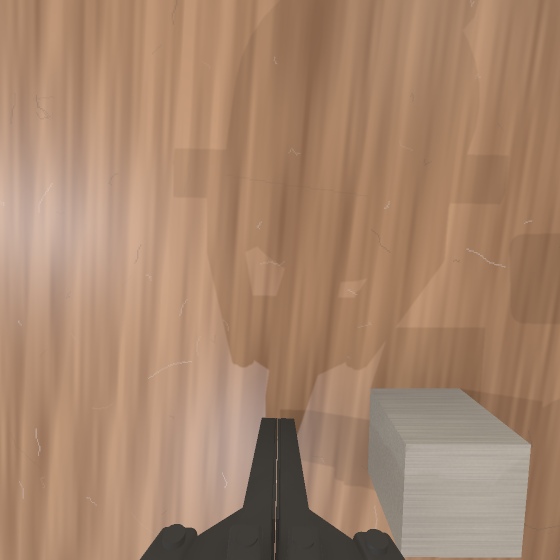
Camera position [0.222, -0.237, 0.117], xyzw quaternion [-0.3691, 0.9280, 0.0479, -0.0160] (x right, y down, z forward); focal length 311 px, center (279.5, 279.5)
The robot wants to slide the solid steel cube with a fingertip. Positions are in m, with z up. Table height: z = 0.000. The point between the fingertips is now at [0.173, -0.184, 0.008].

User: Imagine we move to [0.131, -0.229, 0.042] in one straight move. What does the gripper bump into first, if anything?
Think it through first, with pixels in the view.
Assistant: Path of the gripper's tip: [277, 442] to [510, 510]
Height above the table: 0.008 m to 0.042 m
After 0.033 m, a finger hits the solid steel cube at [405, 466].
Answer: The solid steel cube

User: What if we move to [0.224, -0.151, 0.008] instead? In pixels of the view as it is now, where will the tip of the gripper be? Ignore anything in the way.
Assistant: [116, 414]
